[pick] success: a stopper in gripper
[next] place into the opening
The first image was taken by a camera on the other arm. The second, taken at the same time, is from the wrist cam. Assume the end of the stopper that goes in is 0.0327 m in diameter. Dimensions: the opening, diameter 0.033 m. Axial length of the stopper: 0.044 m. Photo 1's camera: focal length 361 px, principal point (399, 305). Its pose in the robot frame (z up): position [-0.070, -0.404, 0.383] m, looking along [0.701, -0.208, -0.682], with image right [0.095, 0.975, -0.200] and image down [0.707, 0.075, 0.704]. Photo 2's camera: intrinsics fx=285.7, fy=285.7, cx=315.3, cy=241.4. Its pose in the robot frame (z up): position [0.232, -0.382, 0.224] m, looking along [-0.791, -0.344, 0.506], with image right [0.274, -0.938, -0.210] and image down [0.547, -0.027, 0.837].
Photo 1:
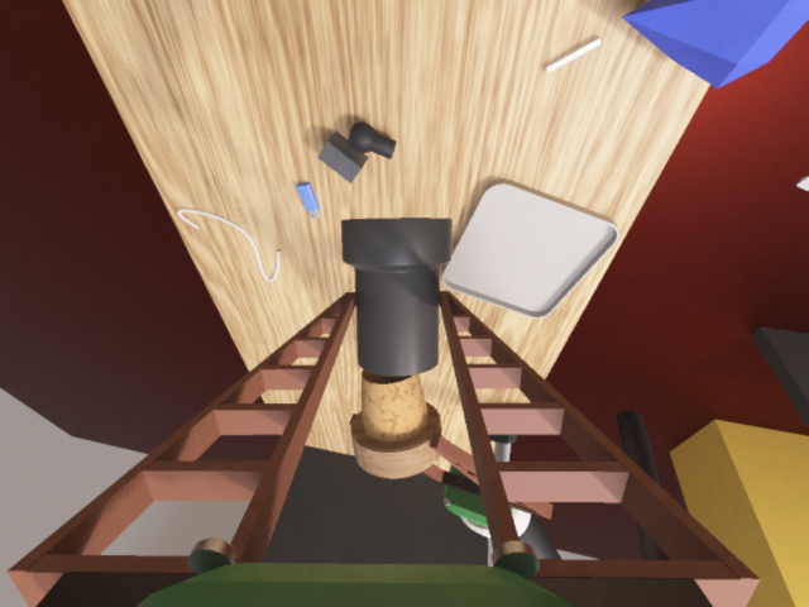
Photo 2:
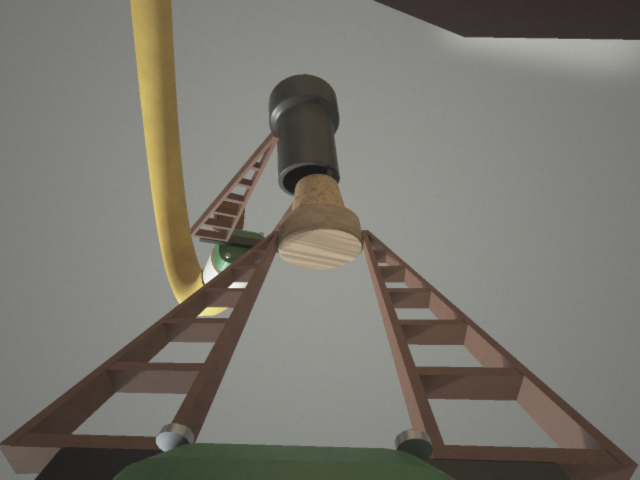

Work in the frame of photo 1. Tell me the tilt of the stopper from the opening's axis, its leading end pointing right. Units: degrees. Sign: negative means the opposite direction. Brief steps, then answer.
Leading end at (389, 370)
30 mm back along its center line: (395, 422)
If it were straight, that would be at (390, 426)
The difference has a component of 5.6 px right
At about 1.98 px/mm, that's 5.6 / 1.98 = 2.8 mm
Its tail end leans asin(2.8 / 30) = 5° that way, so its leading end points left
So: -5

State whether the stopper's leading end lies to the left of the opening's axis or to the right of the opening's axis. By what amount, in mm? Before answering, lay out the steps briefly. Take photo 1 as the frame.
Leading end at (389, 370), opening at (398, 360)
Gap along the axis ≈ 5.2 mm
Pushed straight in, it lands at (389, 359)
Its miss has a component of 9.2 px left
Scale that way ≈ 2.09 px/mm
Offset = 9.2 / 2.09 = 4.4 mm
So: left, 4.4 mm

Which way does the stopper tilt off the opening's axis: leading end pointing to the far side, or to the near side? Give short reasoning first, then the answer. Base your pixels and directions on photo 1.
Leading end at (389, 370)
30 mm back along its center line: (395, 422)
If it were straight, that would be at (390, 426)
The difference has a component of 3.0 px to the far side
At about 1.05 px/mm, that's 3.0 / 1.05 = 2.9 mm
Its tail end leans asin(2.9 / 30) = 6° that way, so its leading end points to the near side
So: near side

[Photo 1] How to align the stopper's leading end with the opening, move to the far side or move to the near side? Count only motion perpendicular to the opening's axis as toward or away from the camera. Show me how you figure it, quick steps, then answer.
Photo 1: leading end at (389, 370), opening at (398, 360)
Photo 2: leading end at (317, 189), opening at (309, 181)
Let g be the gap along the axis, d the offset away from photo 1's camera, and s the offset to the right in photo 1
s ≈ -4.4 mm
In photo 1 it looks 4.4 mm out along the axis: 0.94 g - 0.35 d = 4.4
In photo 2 it looks 4.4 mm across the axis (right is positive): 0.57 d - 0.82 s = 4.4
Solving: g = 5.2 mm, d = 1.4 mm
So: near side
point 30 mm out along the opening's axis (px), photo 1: (398, 418)
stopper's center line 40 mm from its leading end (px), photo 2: (320, 245)
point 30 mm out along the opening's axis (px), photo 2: (312, 224)
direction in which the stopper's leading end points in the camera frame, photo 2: [-0.05, -0.85, 0.52]
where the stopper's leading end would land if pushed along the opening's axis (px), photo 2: (316, 182)

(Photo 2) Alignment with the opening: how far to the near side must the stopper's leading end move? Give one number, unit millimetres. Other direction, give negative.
1.4

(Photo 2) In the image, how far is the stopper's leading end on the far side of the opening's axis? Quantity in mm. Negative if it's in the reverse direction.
1.4
